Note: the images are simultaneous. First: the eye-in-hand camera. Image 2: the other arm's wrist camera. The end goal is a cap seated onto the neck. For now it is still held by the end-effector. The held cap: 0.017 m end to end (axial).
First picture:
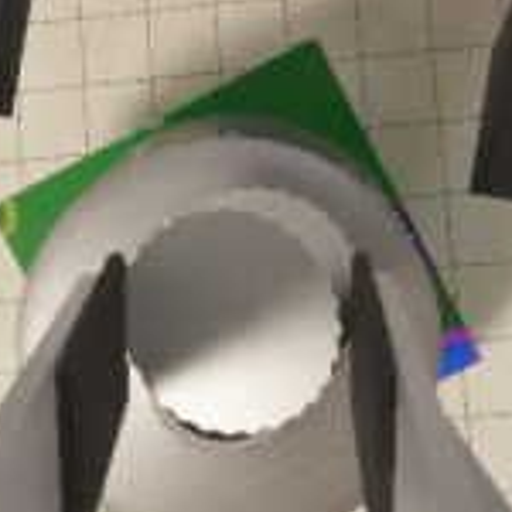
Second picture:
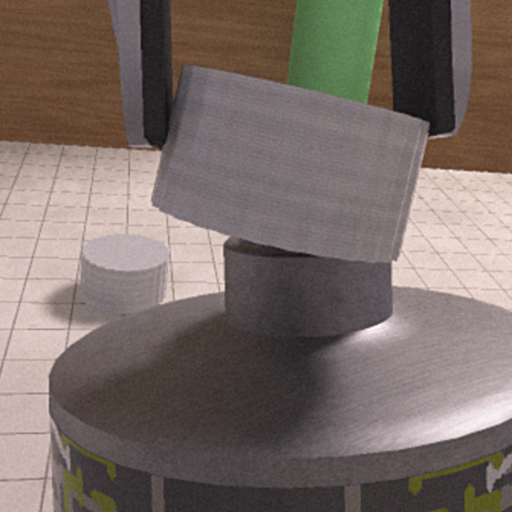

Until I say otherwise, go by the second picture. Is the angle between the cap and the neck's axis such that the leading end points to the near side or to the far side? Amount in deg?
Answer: 2 degrees to the near side

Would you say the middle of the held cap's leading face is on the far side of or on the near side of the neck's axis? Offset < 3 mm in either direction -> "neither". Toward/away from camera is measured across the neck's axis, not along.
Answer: Near side

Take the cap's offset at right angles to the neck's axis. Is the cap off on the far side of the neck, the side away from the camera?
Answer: No
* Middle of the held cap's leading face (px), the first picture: (260, 290)
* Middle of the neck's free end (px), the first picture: (224, 380)
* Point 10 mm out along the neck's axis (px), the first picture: (221, 402)
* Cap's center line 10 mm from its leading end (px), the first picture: (241, 308)
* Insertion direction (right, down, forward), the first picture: [0.00, -0.13, 0.99]
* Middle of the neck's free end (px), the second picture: (307, 237)
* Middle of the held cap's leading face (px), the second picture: (276, 227)
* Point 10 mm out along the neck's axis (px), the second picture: (305, 167)
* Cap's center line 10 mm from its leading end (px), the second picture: (294, 148)
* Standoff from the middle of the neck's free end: 0.41 cm
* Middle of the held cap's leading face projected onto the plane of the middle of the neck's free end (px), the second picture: (277, 260)
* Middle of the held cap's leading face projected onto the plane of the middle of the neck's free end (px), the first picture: (260, 284)

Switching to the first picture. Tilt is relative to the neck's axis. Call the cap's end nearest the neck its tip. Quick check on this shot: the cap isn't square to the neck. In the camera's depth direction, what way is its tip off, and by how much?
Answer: Toward the camera, 2°

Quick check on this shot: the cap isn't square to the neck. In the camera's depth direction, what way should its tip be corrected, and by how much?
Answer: Away from the camera, 2°
